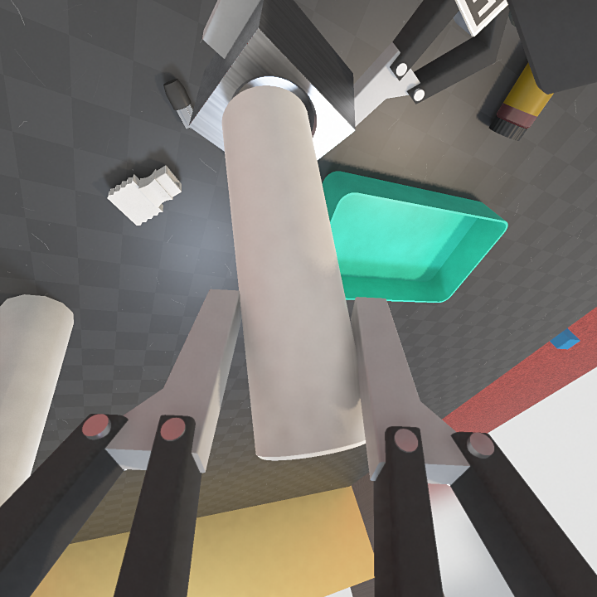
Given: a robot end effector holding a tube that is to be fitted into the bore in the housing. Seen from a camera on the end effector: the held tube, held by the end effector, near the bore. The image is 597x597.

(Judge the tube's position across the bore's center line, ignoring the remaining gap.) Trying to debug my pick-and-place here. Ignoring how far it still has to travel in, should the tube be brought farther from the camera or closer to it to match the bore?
Farther
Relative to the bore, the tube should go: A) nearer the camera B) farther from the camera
B
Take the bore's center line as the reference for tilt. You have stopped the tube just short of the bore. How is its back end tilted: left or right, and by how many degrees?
Right, 13°
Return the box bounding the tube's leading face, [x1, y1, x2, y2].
[222, 85, 307, 157]
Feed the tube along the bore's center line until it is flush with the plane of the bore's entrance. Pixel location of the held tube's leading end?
[268, 108]
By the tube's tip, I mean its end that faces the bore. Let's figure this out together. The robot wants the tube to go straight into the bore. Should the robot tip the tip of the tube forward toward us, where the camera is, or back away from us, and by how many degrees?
Back away from us, 5 degrees.
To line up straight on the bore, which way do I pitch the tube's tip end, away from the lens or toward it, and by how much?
Away from the lens, 5°
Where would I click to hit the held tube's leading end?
[265, 126]
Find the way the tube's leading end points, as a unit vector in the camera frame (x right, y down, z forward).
[-0.15, -0.94, 0.29]
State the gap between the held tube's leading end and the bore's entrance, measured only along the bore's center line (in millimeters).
10.3 mm
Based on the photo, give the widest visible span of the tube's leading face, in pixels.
87 px
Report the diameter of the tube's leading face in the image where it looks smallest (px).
72 px
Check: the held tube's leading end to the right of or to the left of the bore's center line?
left
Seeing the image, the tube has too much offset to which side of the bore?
The left
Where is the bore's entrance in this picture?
[273, 121]
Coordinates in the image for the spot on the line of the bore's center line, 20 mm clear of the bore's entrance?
[269, 155]
